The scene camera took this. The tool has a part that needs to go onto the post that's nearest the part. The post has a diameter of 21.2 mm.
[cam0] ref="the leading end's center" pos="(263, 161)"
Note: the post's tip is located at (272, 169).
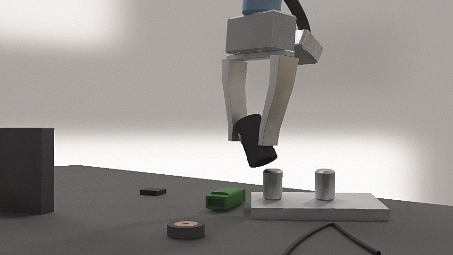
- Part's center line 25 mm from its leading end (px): (255, 141)
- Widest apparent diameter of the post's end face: 16 px
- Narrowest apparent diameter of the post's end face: 3 px
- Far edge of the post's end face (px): (272, 168)
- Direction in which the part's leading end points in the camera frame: [0.31, 0.88, -0.37]
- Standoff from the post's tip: 9.2 mm
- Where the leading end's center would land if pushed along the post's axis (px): (263, 169)
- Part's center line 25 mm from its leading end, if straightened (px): (263, 138)
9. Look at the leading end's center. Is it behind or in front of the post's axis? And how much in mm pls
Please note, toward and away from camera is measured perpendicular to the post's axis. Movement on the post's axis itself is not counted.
Hard to tell from this view: somewhere between 14.0 mm in front and 11.0 mm behind. A closer look or another angle would help.
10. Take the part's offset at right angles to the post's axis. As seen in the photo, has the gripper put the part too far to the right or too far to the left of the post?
It has put it too far to the left.
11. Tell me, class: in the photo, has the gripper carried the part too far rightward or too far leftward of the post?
It has carried it too far leftward.
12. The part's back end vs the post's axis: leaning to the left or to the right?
Left
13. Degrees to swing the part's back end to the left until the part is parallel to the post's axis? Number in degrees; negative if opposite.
-20
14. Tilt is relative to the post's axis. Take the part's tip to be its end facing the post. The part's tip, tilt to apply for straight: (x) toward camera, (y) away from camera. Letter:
y
